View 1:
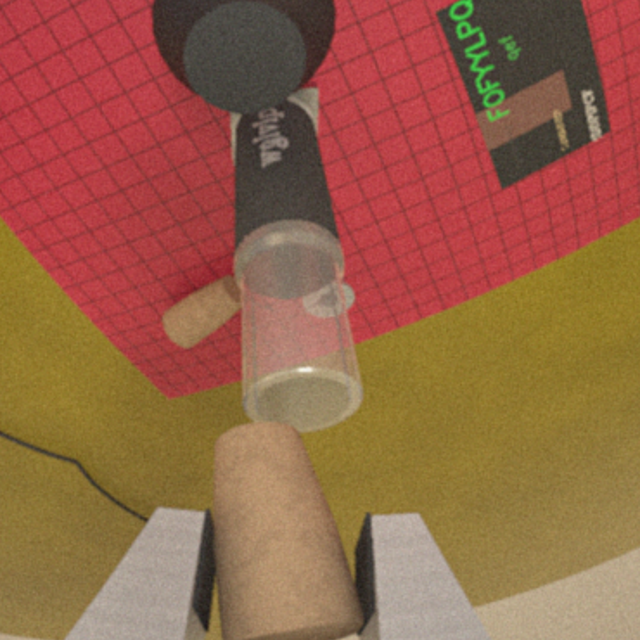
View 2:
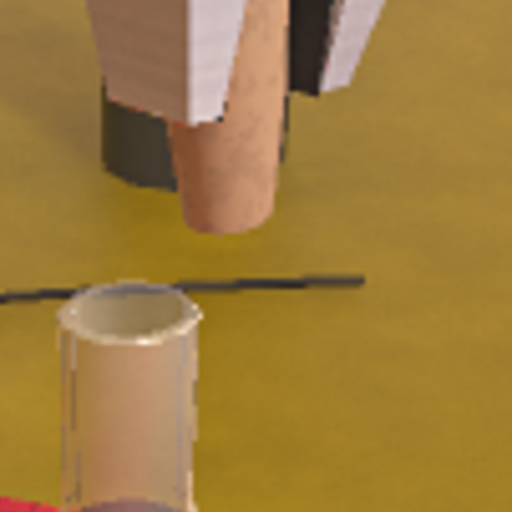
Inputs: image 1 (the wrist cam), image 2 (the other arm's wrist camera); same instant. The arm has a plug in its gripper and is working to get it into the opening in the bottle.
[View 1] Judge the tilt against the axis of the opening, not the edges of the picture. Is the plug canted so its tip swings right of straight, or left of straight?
Left

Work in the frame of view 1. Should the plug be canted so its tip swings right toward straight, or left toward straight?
Right

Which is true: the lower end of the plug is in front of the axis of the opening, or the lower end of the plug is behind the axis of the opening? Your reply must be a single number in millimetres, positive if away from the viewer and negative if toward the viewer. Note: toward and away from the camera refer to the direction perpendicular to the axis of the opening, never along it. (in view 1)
-13.4

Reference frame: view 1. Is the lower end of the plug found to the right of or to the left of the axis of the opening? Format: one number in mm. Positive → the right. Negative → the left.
-8.7

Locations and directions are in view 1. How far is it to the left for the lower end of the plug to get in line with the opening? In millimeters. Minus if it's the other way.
-8.7
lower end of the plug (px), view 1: [257, 443]
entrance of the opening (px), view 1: [303, 403]
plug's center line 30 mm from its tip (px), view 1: [289, 609]
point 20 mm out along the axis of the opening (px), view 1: [312, 490]
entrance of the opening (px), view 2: [128, 310]
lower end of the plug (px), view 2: [228, 212]
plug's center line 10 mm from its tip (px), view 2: [225, 146]
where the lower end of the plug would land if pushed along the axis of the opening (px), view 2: [222, 314]
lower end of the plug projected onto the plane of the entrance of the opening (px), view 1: [254, 368]
